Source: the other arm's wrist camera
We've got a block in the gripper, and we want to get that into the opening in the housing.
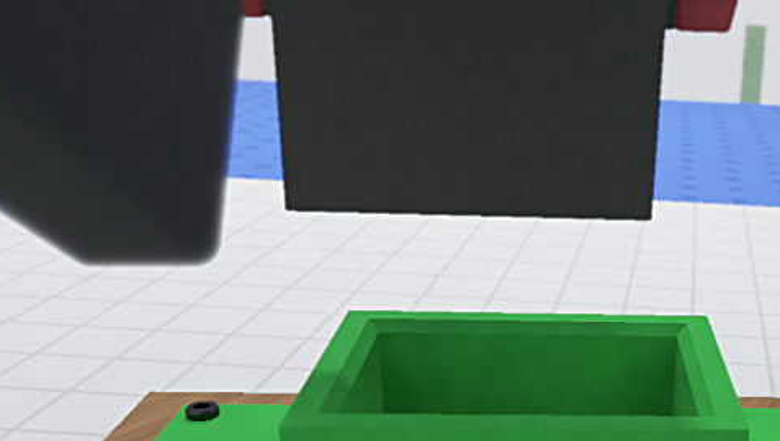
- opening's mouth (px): (525, 362)
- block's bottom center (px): (472, 190)
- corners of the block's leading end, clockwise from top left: (315, 163), (617, 173), (651, 221), (284, 212)
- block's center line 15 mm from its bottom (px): (472, 97)
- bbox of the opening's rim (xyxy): [333, 322, 701, 410]
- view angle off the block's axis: 78 deg
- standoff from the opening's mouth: 27 mm
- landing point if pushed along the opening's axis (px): (476, 342)
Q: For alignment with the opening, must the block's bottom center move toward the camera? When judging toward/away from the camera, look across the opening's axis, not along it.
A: yes
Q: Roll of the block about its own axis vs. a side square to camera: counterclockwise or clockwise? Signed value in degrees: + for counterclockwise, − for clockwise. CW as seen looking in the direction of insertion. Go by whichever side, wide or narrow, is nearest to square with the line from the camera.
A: 1
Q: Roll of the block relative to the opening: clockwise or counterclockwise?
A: counterclockwise
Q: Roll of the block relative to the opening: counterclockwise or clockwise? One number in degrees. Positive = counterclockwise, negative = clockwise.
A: 6
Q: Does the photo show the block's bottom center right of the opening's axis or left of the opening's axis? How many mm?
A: 8 mm left
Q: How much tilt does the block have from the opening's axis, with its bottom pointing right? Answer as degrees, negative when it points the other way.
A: -2
